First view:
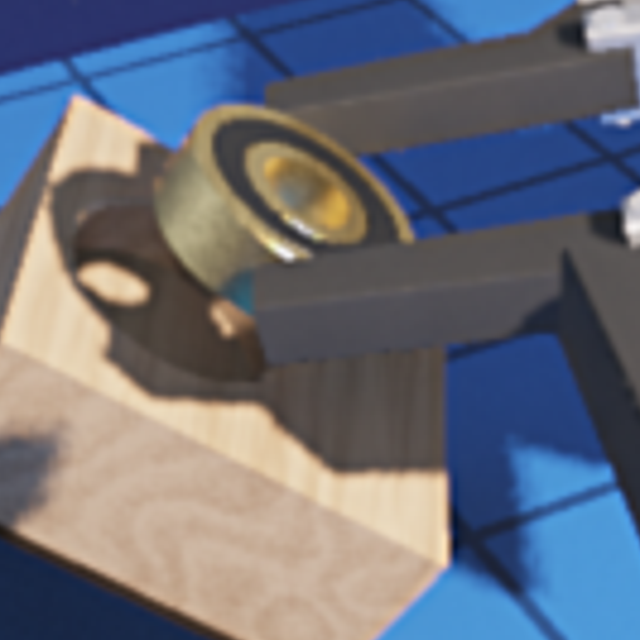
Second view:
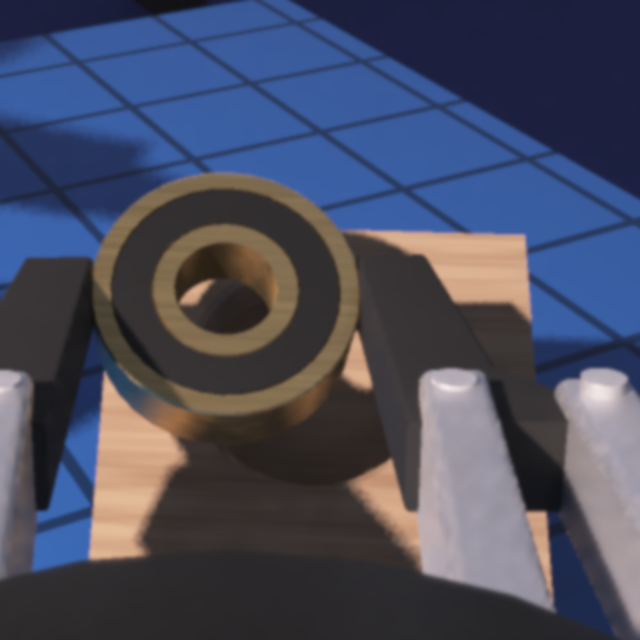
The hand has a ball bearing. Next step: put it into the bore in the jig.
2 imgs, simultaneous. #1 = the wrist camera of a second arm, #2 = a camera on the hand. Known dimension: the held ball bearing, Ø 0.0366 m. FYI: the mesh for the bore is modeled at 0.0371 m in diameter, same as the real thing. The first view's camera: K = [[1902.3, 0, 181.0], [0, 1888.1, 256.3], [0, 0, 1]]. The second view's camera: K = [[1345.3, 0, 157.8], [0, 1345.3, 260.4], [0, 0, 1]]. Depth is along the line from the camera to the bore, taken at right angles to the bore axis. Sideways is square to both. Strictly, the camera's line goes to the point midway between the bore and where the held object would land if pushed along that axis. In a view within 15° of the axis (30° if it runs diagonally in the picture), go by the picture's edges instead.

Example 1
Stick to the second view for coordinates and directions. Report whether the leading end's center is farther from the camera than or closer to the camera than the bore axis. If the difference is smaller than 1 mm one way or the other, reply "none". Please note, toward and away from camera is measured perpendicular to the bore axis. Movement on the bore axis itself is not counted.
Closer
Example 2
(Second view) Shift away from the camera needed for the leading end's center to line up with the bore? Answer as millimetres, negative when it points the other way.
3
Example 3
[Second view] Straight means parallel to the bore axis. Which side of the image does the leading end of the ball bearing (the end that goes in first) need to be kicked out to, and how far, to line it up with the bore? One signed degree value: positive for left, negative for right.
-2°
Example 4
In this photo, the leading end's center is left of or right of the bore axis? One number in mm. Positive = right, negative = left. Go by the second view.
-13
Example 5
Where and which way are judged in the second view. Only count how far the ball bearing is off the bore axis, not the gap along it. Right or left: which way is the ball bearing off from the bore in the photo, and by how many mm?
Left, 13 mm
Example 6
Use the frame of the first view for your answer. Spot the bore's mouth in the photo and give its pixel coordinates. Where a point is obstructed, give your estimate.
(183, 286)
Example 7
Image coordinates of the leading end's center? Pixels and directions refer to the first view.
(265, 247)
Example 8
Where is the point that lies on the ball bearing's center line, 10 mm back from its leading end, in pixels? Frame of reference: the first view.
(302, 197)
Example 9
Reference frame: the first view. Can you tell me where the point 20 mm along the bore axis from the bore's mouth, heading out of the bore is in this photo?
(250, 196)
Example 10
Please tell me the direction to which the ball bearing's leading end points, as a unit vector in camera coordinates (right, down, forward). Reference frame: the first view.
[-0.50, 0.70, 0.51]
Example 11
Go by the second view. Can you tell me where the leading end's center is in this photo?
(222, 322)
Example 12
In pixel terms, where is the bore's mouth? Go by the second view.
(310, 369)
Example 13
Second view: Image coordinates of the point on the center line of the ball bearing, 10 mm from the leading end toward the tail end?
(225, 291)
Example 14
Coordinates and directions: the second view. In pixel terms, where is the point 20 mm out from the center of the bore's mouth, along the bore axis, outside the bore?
(317, 315)
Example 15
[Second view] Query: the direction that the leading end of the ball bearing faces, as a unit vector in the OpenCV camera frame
[0.01, 0.46, 0.89]
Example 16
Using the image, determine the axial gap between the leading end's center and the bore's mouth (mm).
22 mm
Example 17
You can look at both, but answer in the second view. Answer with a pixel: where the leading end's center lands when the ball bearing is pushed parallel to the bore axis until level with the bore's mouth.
(223, 381)
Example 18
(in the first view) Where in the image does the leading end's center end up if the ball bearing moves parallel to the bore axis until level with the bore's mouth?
(188, 347)
